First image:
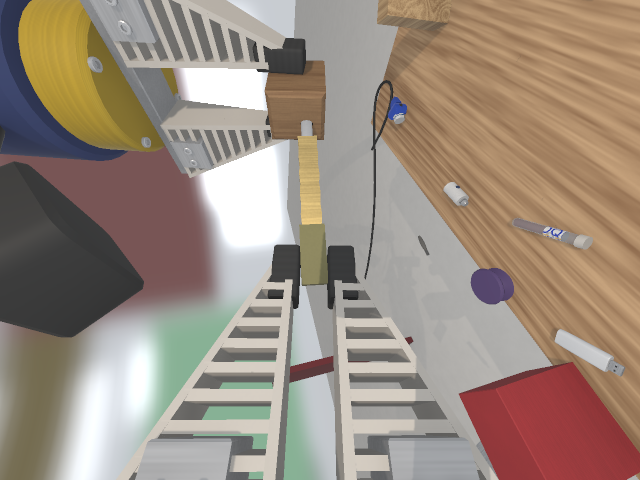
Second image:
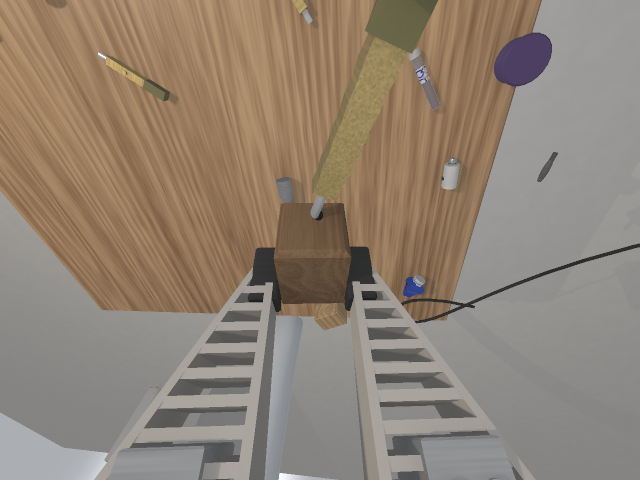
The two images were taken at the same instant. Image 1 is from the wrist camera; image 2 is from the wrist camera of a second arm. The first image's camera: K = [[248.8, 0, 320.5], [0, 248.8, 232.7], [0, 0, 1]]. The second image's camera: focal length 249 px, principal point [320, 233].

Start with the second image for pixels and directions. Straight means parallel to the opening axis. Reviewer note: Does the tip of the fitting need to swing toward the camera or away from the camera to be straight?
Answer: The tip needs to swing 3.6° away from the camera.
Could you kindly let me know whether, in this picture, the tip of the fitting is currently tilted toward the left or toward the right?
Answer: The tip is tilted toward the left.
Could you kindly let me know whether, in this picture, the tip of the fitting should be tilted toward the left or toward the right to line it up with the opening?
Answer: The tip should be tilted toward the right.
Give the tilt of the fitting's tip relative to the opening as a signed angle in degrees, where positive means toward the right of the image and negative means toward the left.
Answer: -18.3°
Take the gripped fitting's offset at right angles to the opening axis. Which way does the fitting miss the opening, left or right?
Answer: left
